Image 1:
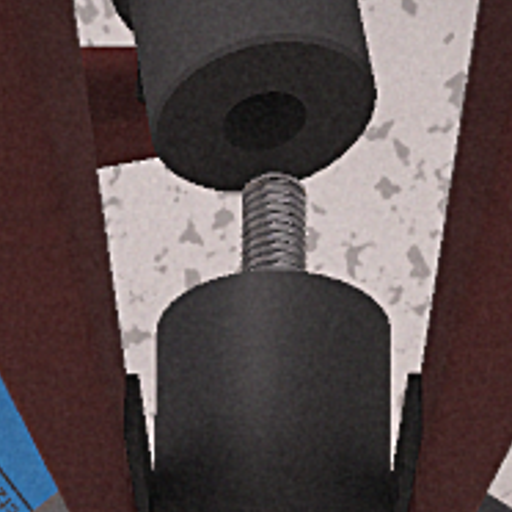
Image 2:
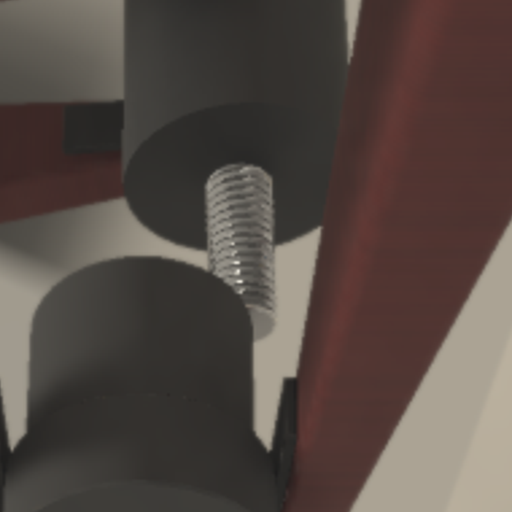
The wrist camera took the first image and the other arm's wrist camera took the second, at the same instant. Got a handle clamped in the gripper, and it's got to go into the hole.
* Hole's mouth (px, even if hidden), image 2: (141, 334)
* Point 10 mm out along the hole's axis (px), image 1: (283, 225)
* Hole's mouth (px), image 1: (264, 122)
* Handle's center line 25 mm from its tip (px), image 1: (272, 447)
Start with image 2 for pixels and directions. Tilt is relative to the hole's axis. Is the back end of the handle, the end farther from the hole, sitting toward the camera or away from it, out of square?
Toward the camera
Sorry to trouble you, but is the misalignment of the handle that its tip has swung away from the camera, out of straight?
Yes
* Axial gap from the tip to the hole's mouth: 0.6 mm
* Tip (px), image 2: (243, 326)
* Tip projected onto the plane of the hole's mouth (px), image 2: (243, 332)
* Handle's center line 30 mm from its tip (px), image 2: (234, 36)
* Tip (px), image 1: (274, 191)
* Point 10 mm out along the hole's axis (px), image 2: (142, 247)
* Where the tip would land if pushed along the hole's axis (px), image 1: (273, 186)
